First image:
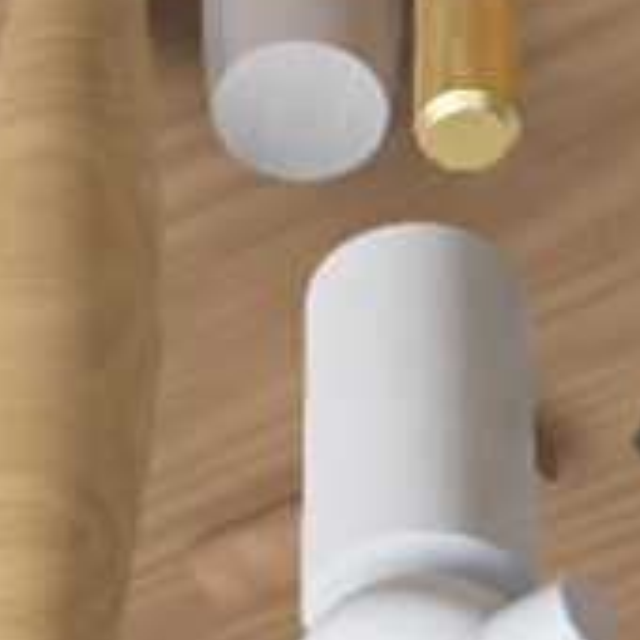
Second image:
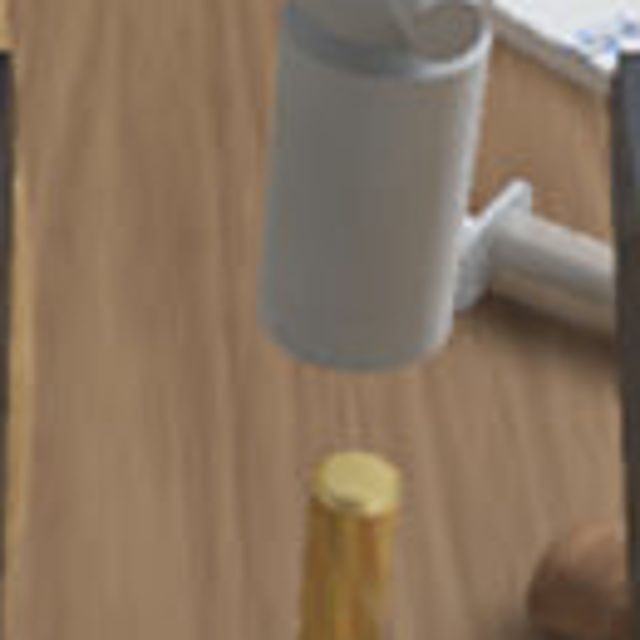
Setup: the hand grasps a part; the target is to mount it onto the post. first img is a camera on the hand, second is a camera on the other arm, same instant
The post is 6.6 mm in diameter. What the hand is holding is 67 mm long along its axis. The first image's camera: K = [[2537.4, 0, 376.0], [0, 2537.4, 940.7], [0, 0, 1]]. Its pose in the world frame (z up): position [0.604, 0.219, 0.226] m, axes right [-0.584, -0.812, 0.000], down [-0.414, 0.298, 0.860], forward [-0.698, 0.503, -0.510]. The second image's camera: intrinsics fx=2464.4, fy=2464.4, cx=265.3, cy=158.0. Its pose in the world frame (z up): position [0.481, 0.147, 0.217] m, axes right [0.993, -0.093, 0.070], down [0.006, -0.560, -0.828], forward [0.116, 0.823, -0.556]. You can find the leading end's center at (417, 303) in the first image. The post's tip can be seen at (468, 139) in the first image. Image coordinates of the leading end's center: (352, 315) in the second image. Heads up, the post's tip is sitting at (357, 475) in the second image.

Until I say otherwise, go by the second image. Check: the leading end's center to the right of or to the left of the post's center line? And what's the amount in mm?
left, 1.7 mm
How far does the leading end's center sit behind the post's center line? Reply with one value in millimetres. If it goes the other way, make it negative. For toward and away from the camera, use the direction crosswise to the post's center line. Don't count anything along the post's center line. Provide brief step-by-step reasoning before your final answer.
The second image: leading end at (352, 315), post at (357, 475)
The first image: leading end at (417, 303), post at (468, 139)
Let g be the gap along the axis, d the offset away from the second image's camera, and s the offset to the right in the second image
s ≈ -1.7 mm
In the second image it looks 11.2 mm out along the axis: 0.76 g + 0.65 d = 11.2
In the first image it looks -3.5 mm across the axis (right is positive): -0.93 d - 0.37 s = -3.5
Solving: g = 10.9 mm, d = 4.4 mm
Final answer: 4.4
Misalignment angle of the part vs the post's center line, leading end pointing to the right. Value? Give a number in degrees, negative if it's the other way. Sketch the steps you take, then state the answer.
Leading end at (352, 315)
20 mm back along its center line: (379, 77)
If it were straight, that would be at (379, 77)
The difference has a component of 0.2 px to the left
At about 15.04 px/mm, that's 0.2 / 15.04 = 0.0 mm
Its rear end leans asin(0.0 / 20) = 0° that way
Final answer: 0
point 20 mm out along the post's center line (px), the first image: (474, 373)
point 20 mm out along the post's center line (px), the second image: (384, 251)
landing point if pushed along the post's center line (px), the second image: (339, 433)
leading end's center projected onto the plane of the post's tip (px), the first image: (415, 179)
